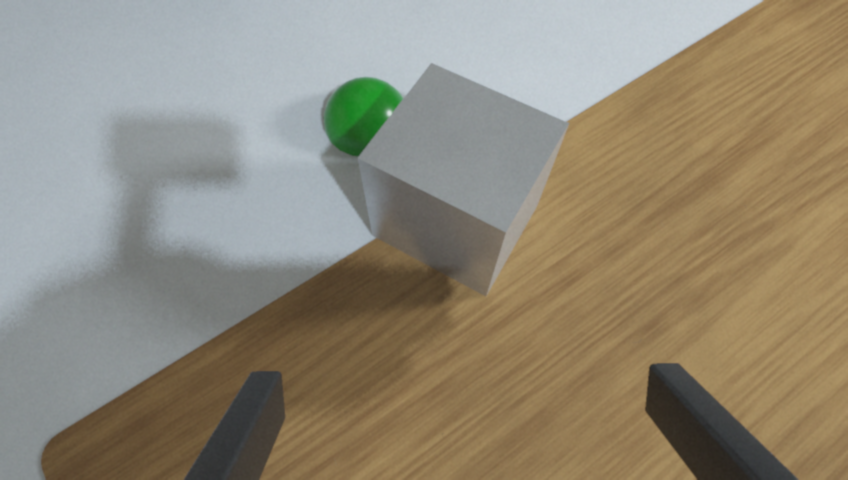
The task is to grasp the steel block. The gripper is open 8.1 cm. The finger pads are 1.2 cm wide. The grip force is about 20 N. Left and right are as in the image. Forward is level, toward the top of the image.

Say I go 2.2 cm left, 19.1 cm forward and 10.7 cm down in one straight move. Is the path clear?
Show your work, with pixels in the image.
Path of the gripper's tip: (465, 390) to (401, 79)
Height above the table: 11.3 cm to 0.7 cm
After 9.7 cm, a finger hits the steel block at (532, 185).
Answer: No
